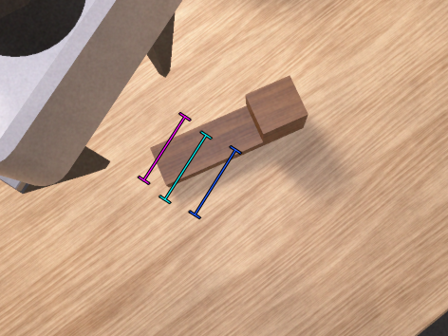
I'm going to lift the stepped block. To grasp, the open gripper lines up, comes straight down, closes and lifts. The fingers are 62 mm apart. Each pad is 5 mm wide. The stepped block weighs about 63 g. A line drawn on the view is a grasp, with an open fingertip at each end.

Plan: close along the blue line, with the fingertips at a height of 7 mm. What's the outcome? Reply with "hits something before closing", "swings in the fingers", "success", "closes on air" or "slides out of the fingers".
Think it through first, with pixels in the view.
Open fingertips: (194, 214) and (235, 149)
Way in: a finger hits the stepped block at (232, 146).
Answer: hits something before closing
